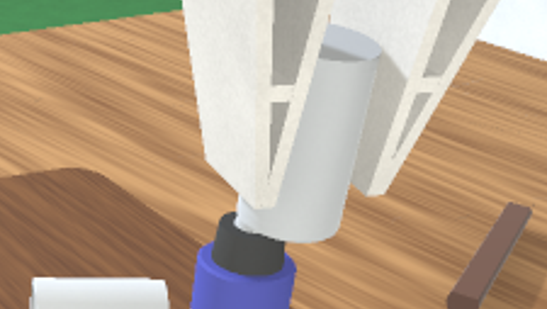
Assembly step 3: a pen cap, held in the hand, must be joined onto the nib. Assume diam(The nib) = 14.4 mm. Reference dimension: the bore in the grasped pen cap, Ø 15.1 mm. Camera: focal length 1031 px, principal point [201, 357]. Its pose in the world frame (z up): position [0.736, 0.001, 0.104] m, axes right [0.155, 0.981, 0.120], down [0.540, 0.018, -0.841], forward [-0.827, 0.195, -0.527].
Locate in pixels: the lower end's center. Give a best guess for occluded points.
[287, 217]
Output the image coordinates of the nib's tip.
[256, 201]
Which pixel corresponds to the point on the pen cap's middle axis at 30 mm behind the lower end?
[321, 52]
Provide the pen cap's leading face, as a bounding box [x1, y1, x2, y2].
[236, 193, 338, 243]
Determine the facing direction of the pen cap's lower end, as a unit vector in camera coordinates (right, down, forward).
[-0.13, 0.80, 0.58]
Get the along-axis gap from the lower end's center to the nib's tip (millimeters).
3.3 mm
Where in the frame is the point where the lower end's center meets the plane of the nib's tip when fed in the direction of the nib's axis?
[284, 234]
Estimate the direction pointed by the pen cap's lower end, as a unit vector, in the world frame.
[-0.06, 0.00, -1.00]
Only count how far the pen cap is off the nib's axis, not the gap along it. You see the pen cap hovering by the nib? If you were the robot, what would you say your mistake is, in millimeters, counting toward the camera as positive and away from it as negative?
+12.6 mm
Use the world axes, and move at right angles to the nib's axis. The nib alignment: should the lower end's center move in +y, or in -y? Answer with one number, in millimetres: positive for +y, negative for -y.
-2.4
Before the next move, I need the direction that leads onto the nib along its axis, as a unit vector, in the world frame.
[0.00, 0.00, -1.00]
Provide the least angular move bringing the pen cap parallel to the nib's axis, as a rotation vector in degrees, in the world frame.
[0, -4, 0]
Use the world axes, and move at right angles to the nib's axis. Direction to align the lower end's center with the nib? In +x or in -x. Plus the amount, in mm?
-x, 13.8 mm
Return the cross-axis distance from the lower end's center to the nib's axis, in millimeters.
14.0 mm
